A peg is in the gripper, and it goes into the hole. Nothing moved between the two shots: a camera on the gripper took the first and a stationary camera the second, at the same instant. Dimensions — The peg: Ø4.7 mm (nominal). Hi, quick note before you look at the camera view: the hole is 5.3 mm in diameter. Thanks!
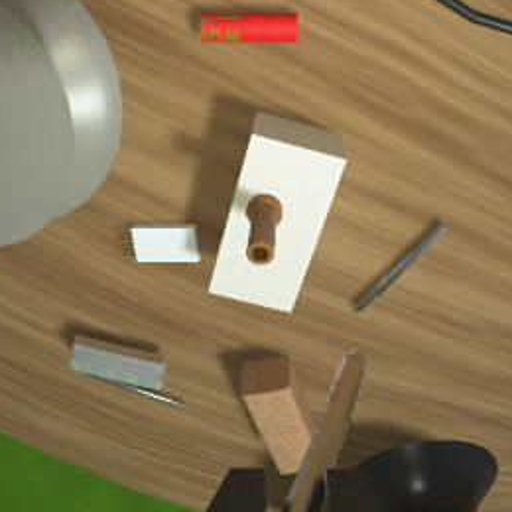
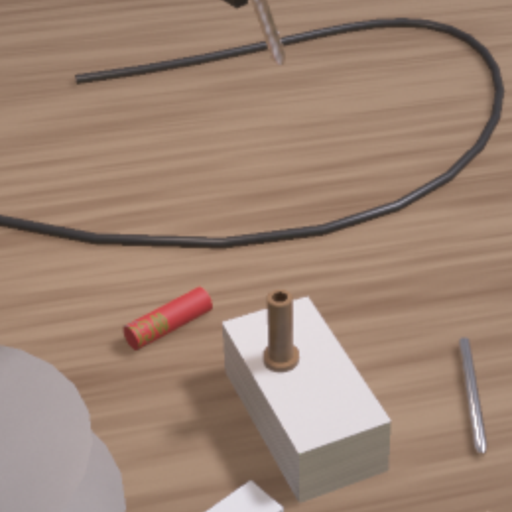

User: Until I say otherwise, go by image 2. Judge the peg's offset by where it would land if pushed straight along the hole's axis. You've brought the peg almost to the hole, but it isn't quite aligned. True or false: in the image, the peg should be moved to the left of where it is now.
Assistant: True
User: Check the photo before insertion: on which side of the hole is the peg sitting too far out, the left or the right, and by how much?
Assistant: The right, 2 mm
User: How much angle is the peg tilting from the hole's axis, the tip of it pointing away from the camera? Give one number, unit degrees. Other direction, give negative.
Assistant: 12
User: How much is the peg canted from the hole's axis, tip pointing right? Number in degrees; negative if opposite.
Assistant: 13
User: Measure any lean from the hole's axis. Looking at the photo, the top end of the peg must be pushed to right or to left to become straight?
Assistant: right
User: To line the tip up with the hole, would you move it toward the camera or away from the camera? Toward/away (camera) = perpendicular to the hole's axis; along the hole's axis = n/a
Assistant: toward
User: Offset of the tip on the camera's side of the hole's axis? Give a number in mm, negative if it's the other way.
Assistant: -32
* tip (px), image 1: (357, 354)
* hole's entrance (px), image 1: (260, 254)
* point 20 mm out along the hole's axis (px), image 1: (256, 292)
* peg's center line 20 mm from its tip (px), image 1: (328, 438)
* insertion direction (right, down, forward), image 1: [0.00, -0.32, 0.95]
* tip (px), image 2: (280, 62)
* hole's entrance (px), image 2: (279, 297)
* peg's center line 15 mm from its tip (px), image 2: (268, 27)
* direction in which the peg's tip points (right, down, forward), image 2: [0.17, 0.61, 0.77]
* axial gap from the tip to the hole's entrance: 71 mm
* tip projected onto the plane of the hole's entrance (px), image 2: (284, 235)
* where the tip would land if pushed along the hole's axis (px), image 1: (333, 184)
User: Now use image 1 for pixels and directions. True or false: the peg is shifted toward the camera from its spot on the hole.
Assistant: True
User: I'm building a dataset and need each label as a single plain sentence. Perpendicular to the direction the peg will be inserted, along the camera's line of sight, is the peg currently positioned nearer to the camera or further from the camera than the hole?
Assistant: It is positioned nearer to the camera.
